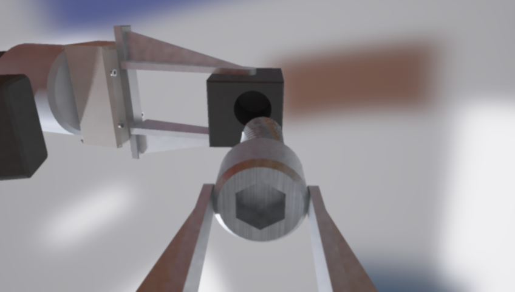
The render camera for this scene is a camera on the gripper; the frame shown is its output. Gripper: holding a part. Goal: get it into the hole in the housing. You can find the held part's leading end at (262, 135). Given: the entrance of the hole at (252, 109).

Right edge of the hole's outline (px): (271, 110)
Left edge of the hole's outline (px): (233, 108)
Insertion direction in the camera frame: [0.02, -0.38, 0.92]
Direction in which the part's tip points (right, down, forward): [0.02, -0.38, 0.92]
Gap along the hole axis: 25.9 mm

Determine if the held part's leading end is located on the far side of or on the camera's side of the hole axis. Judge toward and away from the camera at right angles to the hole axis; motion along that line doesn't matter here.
Far side

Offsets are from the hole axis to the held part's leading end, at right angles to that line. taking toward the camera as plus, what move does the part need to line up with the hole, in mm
+5.3 mm

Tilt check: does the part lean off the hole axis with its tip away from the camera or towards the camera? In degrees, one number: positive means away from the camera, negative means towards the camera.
0
